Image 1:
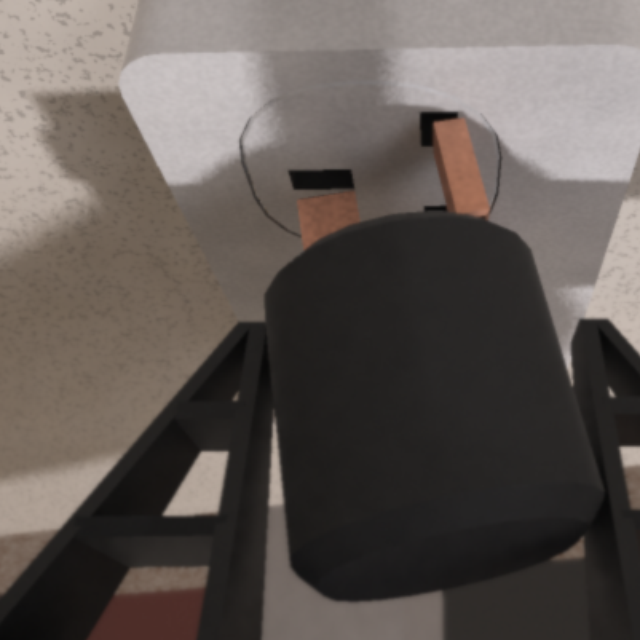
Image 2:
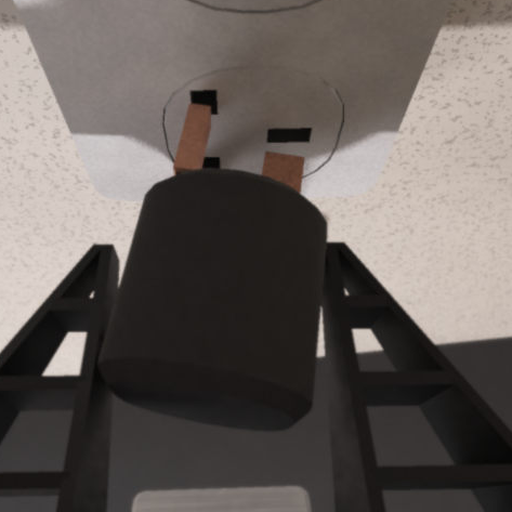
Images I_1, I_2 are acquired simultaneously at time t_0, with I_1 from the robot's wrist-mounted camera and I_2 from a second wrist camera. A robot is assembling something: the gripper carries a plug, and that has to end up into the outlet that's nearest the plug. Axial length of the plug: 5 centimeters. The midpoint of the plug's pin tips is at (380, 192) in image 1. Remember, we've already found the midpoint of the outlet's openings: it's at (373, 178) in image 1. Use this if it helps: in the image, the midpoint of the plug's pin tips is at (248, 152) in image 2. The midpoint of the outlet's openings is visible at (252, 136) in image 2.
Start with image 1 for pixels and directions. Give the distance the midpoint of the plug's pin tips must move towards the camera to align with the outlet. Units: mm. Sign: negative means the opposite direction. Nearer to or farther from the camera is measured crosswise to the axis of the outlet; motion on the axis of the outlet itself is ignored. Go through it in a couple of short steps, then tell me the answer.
Image 1: tip at (380, 192), outlet at (373, 178)
Image 2: tip at (248, 152), outlet at (252, 136)
Let g be the gap along the axis, d the offset away from image 1's camera, and s the offset to the right in image 1
s ≈ 0.9 mm
In image 1 it looks 1.9 mm out along the axis: 0.82 g + 0.57 d = 1.9
In image 2 it looks 3.3 mm out along the axis: 0.81 g - 0.58 d - 0.08 s = 3.3
Solving: g = 3.2 mm, d = -1.3 mm
Answer: -1.3
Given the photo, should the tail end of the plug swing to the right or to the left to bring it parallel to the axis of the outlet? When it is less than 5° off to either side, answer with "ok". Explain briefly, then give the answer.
Tip at (380, 192)
50 mm back along its center line: (453, 561)
If it were straight, that would be at (370, 571)
The difference has a component of 82.5 px to the right
At about 9.14 px/mm, that's 82.5 / 9.14 = 9.0 mm
Its tail end leans asin(9.0 / 50) = 10° that way, so its tip points to the left
Answer: left
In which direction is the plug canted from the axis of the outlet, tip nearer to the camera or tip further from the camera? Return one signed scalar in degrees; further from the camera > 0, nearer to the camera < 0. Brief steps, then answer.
If it were straight, the plug would be seen about 56° from end-on
It's seen about 55° from end-on
Its tail end leans 56 - 55 = 1° nearer to the camera, so its tip points further from the camera
Answer: 1
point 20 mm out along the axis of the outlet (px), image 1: (370, 303)
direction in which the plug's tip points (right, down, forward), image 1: [-0.20, -0.84, 0.51]
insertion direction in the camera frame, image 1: [-0.01, -0.86, 0.51]
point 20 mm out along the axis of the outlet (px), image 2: (256, 222)
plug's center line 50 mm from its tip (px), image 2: (201, 407)
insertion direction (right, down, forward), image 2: [-0.01, -0.86, 0.51]
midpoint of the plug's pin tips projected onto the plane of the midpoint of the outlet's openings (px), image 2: (247, 139)
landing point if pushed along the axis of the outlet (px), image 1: (380, 173)
